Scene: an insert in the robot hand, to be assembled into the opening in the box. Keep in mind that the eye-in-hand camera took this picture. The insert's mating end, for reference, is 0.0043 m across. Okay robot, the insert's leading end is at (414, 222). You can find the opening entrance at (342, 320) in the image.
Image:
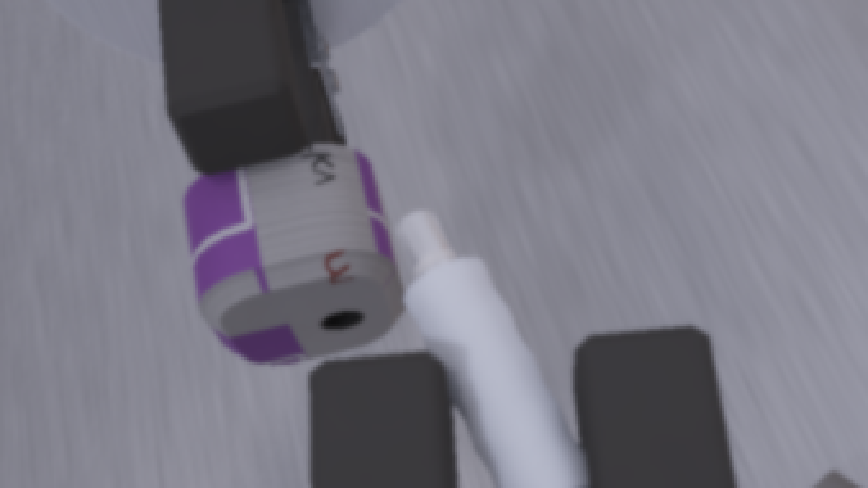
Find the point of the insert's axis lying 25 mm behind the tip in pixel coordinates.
(522, 438)
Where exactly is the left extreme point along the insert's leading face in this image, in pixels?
(394, 230)
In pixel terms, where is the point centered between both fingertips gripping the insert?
(509, 362)
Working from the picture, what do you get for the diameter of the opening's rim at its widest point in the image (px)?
41 px
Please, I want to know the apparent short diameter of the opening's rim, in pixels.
16 px
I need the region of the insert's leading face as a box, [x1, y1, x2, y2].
[394, 209, 433, 235]
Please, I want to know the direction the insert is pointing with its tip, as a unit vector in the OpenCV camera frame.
[-0.42, -0.80, 0.42]
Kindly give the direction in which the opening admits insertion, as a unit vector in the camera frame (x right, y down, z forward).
[-0.24, -0.87, 0.43]
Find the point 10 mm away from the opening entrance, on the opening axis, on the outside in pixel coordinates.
(357, 398)
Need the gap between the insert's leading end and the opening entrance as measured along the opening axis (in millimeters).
1.3 mm
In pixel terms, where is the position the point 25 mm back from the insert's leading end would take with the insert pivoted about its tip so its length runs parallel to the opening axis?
(471, 457)
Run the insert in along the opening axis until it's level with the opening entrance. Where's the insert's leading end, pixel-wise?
(411, 211)
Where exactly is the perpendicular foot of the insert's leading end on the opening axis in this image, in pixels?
(344, 330)
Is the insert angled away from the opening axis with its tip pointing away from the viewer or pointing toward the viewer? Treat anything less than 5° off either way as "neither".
neither
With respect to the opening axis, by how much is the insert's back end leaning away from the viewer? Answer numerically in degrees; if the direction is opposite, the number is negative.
-1
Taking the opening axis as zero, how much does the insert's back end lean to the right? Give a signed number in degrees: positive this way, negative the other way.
+11
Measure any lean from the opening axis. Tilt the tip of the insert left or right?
Right
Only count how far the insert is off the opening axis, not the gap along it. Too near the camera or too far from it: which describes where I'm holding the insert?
Too near the camera.
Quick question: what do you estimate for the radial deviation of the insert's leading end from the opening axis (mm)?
25.2 mm
